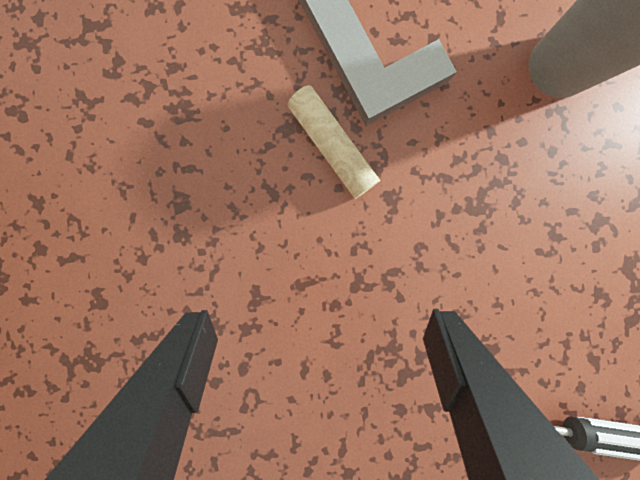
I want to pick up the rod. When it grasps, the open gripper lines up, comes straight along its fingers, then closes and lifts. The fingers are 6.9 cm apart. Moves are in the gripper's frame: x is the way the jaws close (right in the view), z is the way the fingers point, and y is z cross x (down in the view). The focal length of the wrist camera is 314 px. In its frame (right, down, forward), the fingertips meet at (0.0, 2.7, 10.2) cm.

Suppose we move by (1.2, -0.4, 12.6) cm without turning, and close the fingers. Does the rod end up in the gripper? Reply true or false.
false

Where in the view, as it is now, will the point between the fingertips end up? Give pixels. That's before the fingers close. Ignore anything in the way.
(339, 150)

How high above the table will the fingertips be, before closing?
2.3 cm

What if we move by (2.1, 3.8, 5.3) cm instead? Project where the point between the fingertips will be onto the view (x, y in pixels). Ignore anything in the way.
(360, 282)

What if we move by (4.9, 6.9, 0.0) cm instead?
(425, 413)

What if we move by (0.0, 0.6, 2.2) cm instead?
(320, 284)

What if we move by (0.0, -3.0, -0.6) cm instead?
(320, 271)

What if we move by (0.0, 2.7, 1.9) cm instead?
(320, 323)

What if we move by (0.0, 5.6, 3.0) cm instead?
(320, 340)

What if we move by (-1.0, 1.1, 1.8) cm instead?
(295, 300)
